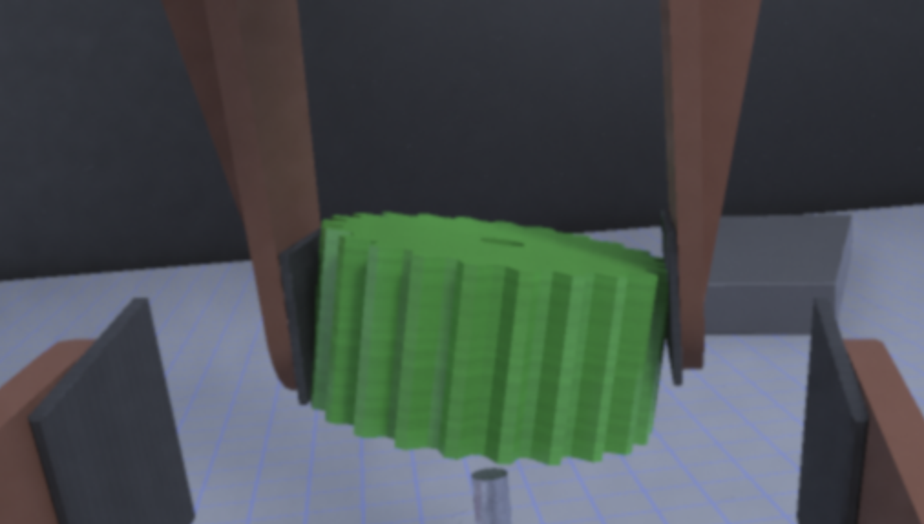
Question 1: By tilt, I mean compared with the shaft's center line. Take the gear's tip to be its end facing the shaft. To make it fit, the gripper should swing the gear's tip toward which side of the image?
Right

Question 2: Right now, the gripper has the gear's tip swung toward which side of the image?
Left

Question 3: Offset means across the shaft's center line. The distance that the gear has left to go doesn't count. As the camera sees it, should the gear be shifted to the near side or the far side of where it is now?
the far side
